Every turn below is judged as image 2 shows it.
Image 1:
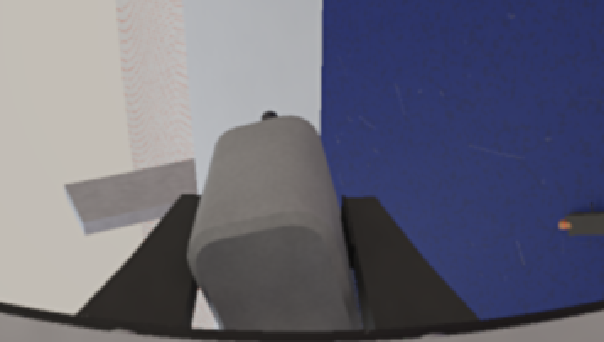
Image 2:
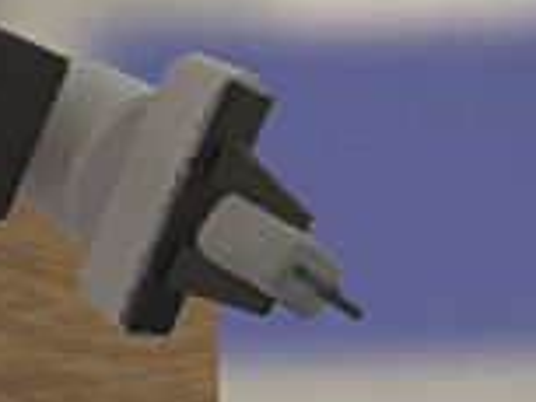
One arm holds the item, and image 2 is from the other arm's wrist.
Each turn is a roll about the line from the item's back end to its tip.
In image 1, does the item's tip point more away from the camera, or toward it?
away

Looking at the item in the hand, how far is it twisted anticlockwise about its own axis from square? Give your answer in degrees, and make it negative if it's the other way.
-16

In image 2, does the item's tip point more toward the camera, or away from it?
toward

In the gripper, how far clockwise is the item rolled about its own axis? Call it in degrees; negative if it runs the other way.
16
